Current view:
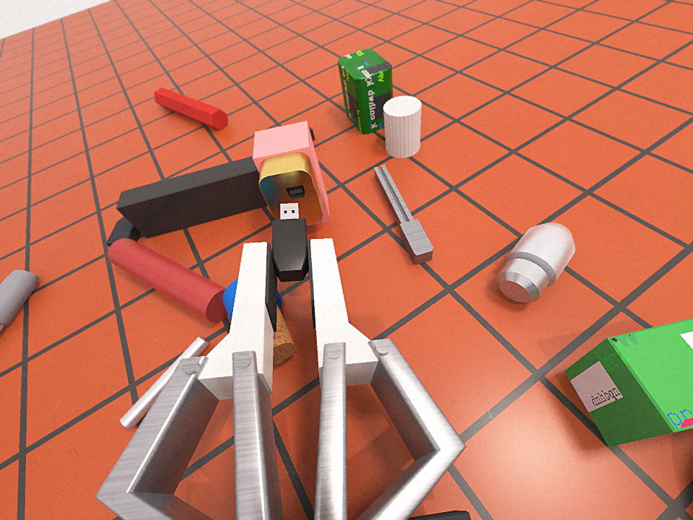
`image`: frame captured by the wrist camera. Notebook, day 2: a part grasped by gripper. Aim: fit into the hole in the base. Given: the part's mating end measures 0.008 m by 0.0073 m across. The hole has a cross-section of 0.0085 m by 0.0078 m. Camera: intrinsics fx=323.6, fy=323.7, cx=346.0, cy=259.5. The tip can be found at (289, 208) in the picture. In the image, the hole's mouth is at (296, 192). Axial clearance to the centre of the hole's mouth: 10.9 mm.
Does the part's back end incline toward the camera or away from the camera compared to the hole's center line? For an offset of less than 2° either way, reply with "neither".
neither

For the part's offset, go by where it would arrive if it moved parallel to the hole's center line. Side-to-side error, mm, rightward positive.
-3.3 mm

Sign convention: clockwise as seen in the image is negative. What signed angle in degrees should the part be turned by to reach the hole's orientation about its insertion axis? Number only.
12

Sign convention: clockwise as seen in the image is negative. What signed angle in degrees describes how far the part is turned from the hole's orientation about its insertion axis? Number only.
-12

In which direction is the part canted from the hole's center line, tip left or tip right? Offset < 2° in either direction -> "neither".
neither

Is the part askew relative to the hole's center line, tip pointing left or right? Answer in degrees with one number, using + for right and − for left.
0

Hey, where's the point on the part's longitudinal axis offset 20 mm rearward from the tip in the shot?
(290, 241)

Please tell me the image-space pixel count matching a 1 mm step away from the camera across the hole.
1.6

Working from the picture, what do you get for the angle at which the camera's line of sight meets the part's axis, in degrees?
44

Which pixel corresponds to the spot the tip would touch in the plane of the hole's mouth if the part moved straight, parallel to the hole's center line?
(289, 193)

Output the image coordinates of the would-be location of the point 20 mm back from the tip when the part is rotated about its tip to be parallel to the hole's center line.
(290, 241)
